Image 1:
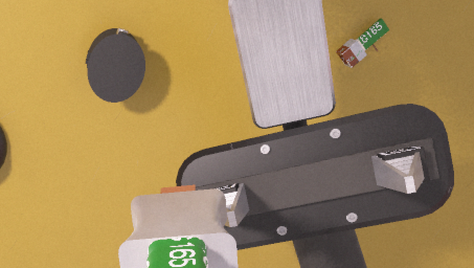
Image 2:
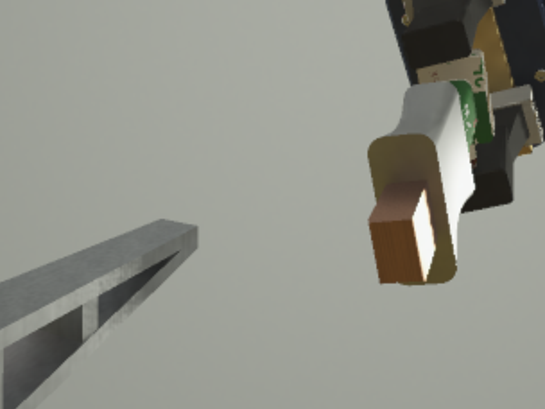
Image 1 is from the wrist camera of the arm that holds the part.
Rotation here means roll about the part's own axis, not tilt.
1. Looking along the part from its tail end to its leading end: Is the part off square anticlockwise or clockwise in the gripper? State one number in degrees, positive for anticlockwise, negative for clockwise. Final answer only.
6
